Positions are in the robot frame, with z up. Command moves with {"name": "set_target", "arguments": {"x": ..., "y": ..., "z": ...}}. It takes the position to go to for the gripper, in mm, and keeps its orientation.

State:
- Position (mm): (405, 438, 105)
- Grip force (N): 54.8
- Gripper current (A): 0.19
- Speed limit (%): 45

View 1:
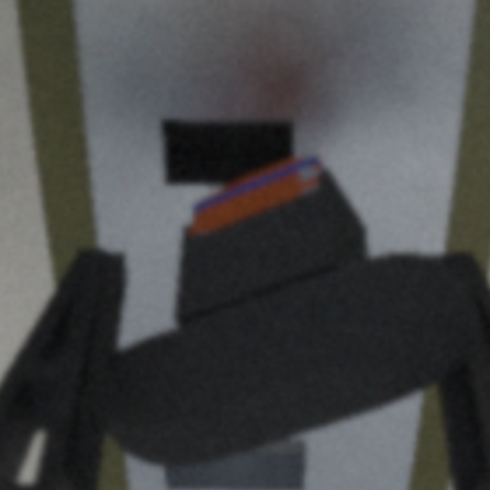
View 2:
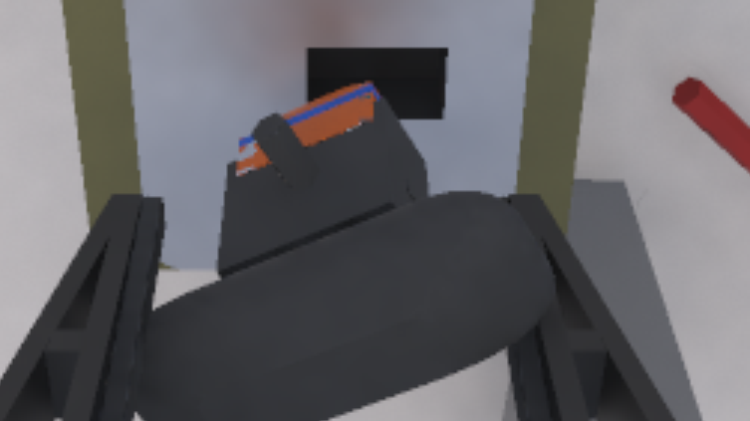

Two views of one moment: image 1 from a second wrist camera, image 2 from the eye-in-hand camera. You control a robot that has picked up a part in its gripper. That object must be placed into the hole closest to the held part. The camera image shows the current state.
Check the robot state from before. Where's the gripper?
(405, 438, 105)
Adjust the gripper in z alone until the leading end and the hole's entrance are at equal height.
{"name": "set_target", "arguments": {"x": 405, "y": 438, "z": 99}}
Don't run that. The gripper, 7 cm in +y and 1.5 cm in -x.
{"name": "set_target", "arguments": {"x": 390, "y": 508, "z": 105}}
